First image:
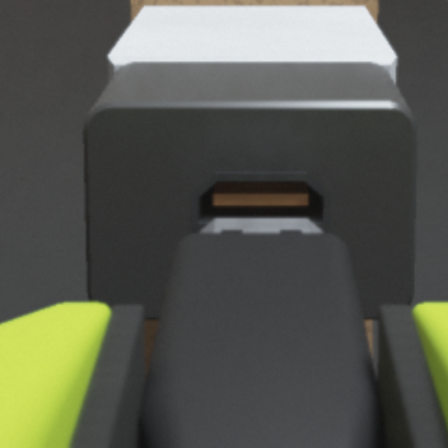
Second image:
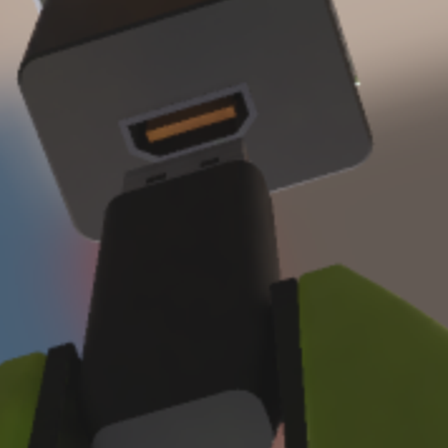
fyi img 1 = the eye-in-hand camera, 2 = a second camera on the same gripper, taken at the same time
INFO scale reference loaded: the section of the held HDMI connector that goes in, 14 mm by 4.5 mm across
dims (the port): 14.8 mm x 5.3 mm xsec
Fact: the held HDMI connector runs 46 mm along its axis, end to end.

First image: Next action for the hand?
It's lined up and straight, so push it straight in.
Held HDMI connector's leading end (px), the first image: (261, 237)
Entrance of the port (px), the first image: (260, 202)
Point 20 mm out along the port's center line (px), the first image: (260, 267)
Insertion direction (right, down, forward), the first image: [0.00, -0.14, 0.99]
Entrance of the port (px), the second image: (190, 126)
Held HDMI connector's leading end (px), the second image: (189, 170)
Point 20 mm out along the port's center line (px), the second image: (189, 206)
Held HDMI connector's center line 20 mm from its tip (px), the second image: (187, 263)
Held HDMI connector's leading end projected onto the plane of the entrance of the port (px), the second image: (190, 126)
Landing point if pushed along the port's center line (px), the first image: (261, 202)
